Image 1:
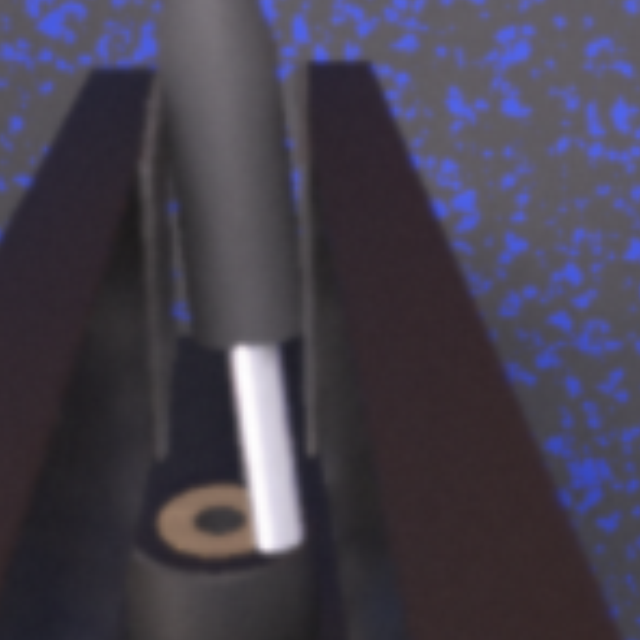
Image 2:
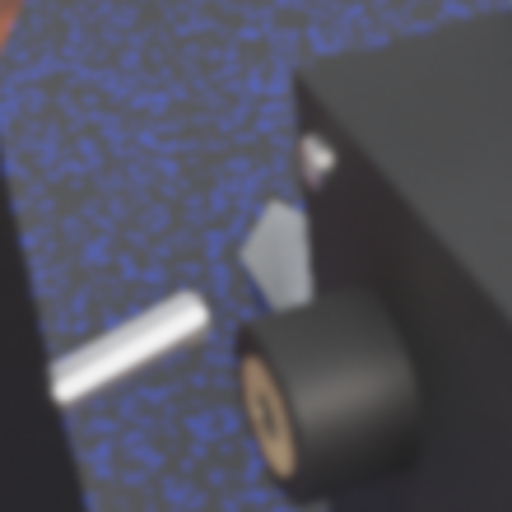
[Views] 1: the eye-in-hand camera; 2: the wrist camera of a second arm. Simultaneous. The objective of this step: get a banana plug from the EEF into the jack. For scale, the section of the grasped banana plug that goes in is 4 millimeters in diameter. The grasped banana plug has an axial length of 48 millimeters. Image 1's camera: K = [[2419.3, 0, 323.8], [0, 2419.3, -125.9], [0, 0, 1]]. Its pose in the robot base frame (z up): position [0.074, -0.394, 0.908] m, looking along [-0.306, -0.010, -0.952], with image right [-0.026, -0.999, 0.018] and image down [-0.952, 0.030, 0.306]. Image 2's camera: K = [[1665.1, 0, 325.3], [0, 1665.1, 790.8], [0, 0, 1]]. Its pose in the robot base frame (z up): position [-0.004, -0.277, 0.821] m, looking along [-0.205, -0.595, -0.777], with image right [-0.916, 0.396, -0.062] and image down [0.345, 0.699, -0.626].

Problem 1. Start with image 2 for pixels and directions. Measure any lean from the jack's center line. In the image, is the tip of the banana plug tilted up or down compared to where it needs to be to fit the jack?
up
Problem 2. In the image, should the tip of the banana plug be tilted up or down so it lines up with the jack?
down
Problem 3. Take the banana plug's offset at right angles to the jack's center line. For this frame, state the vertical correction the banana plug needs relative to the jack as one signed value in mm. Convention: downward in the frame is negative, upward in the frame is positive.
-9.7 mm
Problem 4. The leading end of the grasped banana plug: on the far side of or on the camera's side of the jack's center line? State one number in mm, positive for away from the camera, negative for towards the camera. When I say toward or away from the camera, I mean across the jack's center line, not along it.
-1.1
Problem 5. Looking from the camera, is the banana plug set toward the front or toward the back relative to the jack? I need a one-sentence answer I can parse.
It is set toward the front.
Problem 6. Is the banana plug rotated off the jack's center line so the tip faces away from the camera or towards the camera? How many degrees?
Towards, 3 deg
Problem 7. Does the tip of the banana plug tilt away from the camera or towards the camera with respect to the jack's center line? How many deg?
Towards, 3 deg
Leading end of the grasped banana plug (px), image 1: (279, 545)
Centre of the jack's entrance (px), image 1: (219, 520)
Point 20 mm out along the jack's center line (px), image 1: (210, 305)
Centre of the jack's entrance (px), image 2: (267, 416)
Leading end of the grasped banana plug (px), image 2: (203, 311)
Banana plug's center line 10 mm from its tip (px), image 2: (98, 370)
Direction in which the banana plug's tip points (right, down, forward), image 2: [0.85, -0.52, 0.11]
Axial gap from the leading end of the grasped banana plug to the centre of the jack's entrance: 2.8 mm
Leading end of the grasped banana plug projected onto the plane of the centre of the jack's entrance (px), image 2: (235, 301)
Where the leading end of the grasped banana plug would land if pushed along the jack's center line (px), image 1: (280, 576)
